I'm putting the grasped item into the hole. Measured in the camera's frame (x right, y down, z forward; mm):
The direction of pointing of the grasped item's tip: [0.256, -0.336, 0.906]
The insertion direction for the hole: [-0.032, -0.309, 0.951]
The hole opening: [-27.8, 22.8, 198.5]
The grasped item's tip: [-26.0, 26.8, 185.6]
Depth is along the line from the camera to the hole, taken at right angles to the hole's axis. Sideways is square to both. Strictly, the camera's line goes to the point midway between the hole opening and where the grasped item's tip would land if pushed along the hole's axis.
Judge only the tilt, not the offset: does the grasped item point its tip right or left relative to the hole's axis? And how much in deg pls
Right, 16°
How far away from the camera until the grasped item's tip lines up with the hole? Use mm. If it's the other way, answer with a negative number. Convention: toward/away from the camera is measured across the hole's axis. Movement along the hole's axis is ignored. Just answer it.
0.5
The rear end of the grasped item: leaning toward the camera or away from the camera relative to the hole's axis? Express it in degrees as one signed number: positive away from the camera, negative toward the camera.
7
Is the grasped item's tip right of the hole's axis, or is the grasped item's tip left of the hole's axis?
Right
